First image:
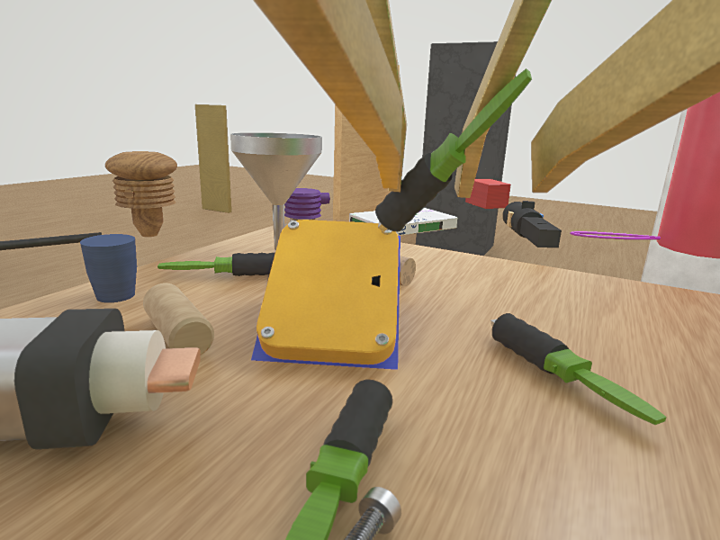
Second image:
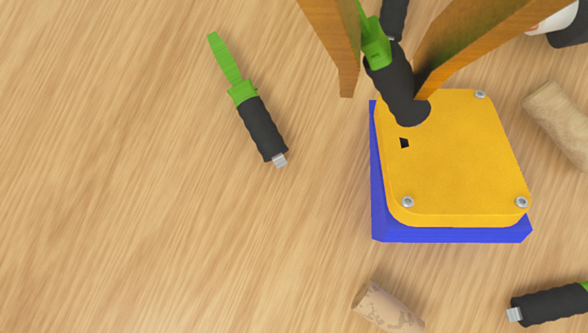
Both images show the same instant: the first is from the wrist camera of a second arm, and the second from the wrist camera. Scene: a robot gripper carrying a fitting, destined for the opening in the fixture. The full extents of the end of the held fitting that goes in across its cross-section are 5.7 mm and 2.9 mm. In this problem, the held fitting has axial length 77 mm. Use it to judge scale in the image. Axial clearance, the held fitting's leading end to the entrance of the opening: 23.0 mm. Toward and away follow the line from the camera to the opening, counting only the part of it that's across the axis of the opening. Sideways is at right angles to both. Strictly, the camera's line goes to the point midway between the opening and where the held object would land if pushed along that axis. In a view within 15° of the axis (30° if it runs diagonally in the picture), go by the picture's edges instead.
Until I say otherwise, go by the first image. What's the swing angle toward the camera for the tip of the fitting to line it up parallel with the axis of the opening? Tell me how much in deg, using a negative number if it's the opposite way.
2

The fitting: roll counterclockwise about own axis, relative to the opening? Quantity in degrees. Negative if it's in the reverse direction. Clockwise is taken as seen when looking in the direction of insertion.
-3

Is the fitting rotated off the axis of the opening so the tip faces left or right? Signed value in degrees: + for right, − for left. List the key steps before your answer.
Tip at (381, 226)
50 mm back along its center line: (466, 138)
If it were straight, that would be at (386, 112)
The difference has a component of 81.9 px right
At about 3.09 px/mm, that's 81.9 / 3.09 = 26.5 mm
Its rear end leans asin(26.5 / 50) = 32° that way, so its tip points left
=> -32

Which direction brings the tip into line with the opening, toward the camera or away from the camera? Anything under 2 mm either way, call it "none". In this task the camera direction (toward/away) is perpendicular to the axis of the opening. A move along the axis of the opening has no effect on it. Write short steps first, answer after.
The first image: tip at (381, 226), opening at (375, 280)
The second image: tip at (418, 122), opening at (404, 142)
Let g be the gap along the axis, d the offset away from the first image's camera, and s the offset to the right in the first image
s ≈ 1.2 mm
In the first image it looks 22.0 mm out along the axis: 0.65 g + 0.76 d = 22.0
In the second image it looks 8.8 mm out along the axis: 0.68 g - 0.68 d - 0.28 s = 8.8
Solving: g = 22.8 mm, d = 9.4 mm
=> Toward

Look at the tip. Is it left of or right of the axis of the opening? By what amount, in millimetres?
Right, 1.2 mm

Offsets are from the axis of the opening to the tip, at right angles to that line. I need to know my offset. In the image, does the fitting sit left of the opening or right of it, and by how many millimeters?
Right of it, 1.2 mm
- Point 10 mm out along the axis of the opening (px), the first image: (376, 265)
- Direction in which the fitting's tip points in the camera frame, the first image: [-0.53, 0.51, 0.68]
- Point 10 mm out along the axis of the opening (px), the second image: (409, 127)
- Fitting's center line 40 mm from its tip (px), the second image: (375, 44)
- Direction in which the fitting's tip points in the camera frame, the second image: [0.54, 0.53, 0.65]
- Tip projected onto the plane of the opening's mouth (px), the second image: (405, 159)
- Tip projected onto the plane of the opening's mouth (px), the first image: (379, 264)

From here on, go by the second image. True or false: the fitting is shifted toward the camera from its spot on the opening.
True

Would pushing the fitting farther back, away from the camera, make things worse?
No
